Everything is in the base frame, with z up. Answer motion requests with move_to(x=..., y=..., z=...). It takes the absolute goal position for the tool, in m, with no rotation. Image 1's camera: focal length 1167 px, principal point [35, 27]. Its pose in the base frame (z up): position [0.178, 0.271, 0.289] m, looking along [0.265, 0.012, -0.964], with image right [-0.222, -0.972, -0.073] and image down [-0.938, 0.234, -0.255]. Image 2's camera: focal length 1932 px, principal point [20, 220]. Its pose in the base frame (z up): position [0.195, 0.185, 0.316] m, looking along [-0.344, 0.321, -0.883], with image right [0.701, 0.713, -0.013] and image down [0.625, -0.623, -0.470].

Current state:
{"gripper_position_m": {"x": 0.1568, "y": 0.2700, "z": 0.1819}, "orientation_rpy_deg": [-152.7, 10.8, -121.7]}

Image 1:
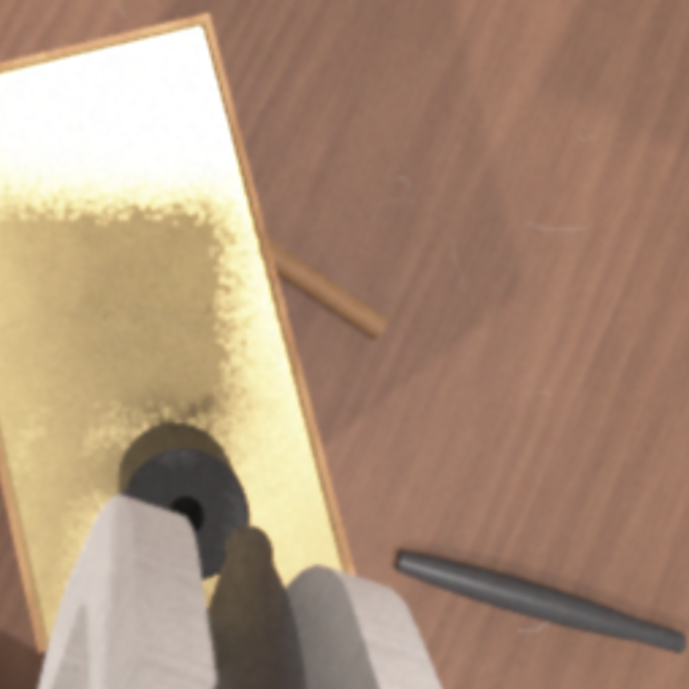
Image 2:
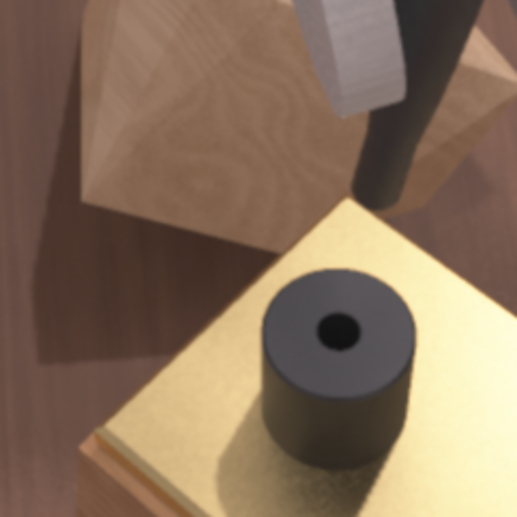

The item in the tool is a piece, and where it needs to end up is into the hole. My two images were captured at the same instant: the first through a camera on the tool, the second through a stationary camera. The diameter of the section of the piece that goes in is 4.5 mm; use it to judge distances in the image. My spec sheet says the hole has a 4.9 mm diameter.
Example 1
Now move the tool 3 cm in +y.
move_to(x=0.1568, y=0.3000, z=0.1819)
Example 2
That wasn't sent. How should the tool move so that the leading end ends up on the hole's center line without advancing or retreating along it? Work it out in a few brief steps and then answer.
Now at {"x": 0.1568, "y": 0.2700, "z": 0.1819}
Move by {"x": -0.0065, "y": 0.0048, "z": -0.0009}
x: 0.1568 - 0.0065 = 0.1503
y: 0.2700 + 0.0048 = 0.2748
z: 0.1819 - 0.0009 = 0.1810
Answer: move_to(x=0.1503, y=0.2748, z=0.1810)
